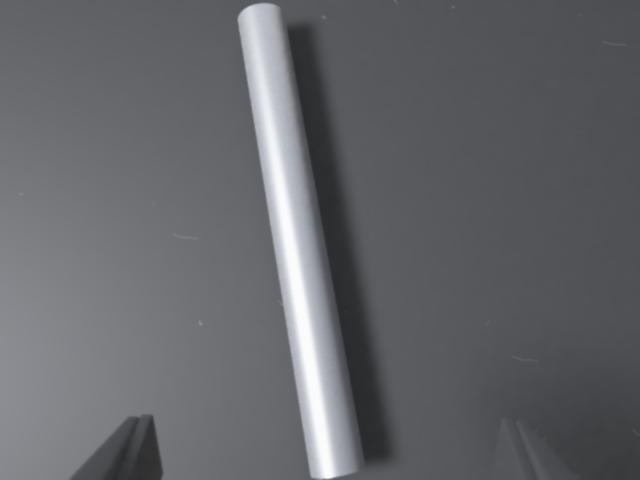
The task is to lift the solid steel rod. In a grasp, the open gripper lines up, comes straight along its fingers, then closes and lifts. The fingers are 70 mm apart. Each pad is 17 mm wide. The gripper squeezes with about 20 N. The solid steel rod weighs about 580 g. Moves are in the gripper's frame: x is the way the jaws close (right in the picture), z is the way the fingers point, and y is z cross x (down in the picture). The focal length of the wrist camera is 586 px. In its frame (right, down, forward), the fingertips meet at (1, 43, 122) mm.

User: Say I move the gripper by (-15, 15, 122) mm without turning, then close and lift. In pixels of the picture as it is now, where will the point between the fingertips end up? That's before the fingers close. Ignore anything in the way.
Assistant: (291, 239)

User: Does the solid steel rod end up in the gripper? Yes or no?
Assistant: No
